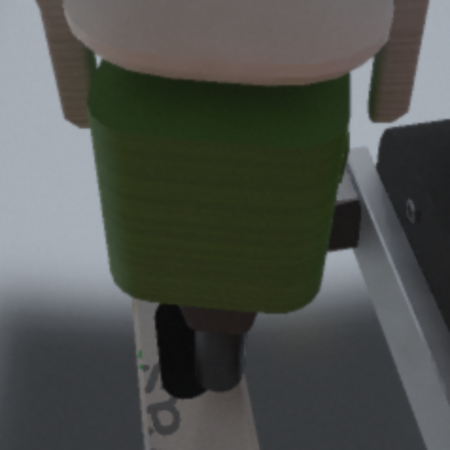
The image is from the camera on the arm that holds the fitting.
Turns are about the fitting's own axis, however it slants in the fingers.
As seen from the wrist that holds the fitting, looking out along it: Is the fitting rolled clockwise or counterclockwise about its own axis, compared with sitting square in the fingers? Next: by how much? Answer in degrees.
Clockwise, 6°

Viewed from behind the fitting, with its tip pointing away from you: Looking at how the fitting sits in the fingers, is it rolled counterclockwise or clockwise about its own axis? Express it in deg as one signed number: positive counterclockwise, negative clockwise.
-6

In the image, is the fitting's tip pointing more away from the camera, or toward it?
Away

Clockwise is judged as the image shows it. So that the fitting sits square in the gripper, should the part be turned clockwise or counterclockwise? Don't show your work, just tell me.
Counterclockwise
